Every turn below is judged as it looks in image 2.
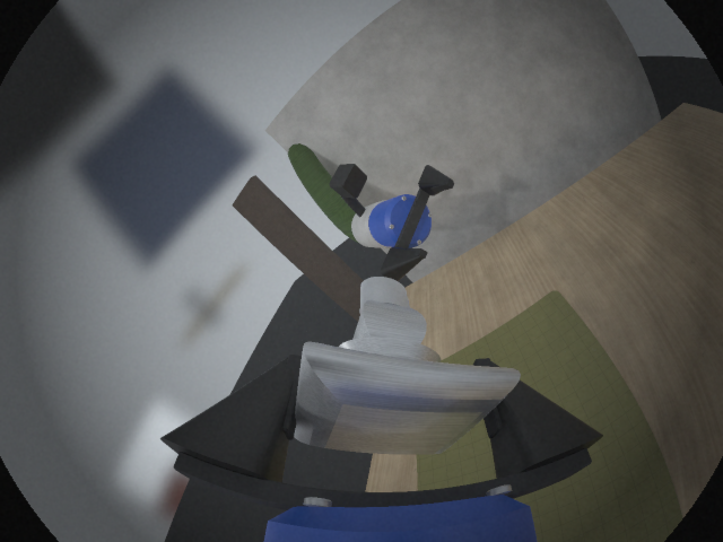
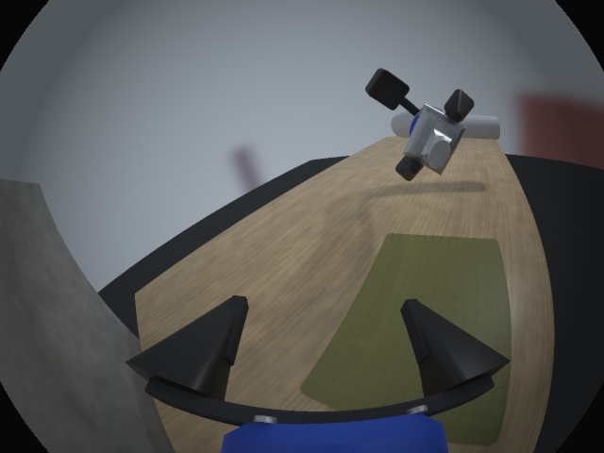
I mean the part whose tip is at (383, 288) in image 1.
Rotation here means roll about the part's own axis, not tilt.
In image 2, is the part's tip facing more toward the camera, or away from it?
toward
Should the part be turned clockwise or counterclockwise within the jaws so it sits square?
clockwise
